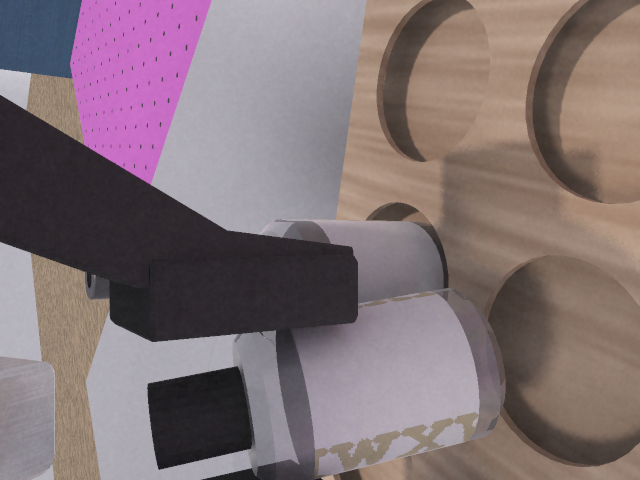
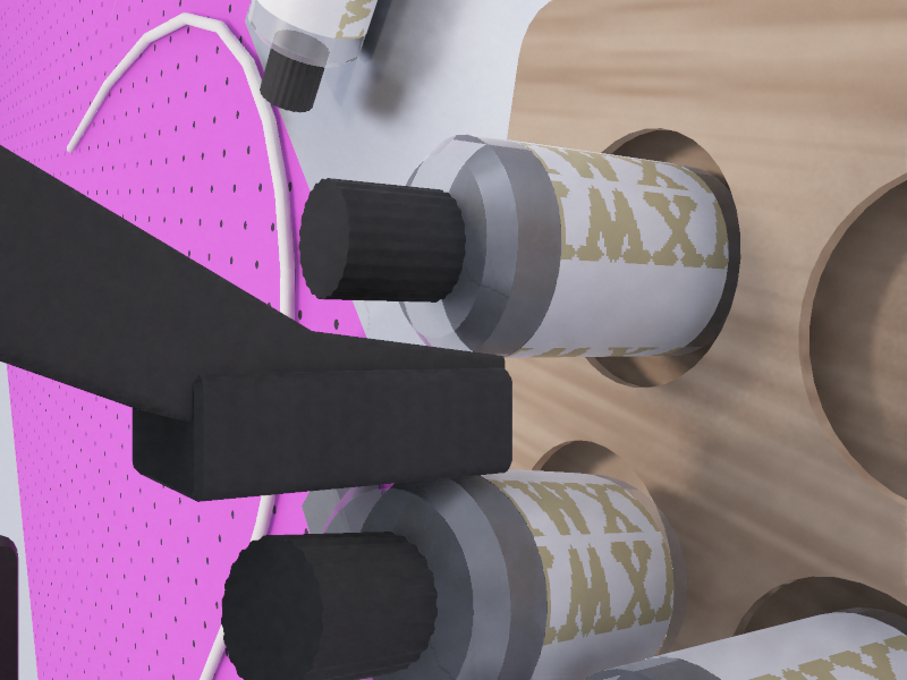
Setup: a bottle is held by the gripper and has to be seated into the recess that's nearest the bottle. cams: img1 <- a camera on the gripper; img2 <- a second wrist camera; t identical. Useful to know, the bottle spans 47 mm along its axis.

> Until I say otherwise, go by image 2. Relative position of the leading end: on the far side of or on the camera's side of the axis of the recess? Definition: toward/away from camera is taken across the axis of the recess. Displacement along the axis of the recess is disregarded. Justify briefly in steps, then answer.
Image 2: leading end at [601, 576], recess at [585, 560]
Image 1: leading end at [472, 358], recess at [557, 358]
Let g be the gap along the axis, d the offset away from image 2's camera, and s the offset downward in image 2
s ≈ 2.1 mm
In image 2 it looks -1.4 mm out along the axis: 0.78 g + 0.63 d - 0.01 s = -1.4
In image 1 it looks 11.8 mm out along the axis: 0.61 g - 0.79 d = 11.8
Solving: g = 6.3 mm, d = -10.0 mm
Answer: camera's side
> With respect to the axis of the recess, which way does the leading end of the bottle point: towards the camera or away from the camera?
away
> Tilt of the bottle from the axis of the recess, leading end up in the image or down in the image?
down
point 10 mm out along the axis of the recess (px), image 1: [509, 366]
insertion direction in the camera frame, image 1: [0.84, 0.00, 0.54]
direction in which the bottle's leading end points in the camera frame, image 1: [0.96, -0.14, 0.25]
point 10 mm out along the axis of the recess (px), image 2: [519, 571]
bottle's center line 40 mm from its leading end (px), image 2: [337, 606]
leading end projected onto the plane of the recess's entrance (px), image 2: [644, 569]
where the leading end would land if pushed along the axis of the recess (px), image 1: [501, 354]
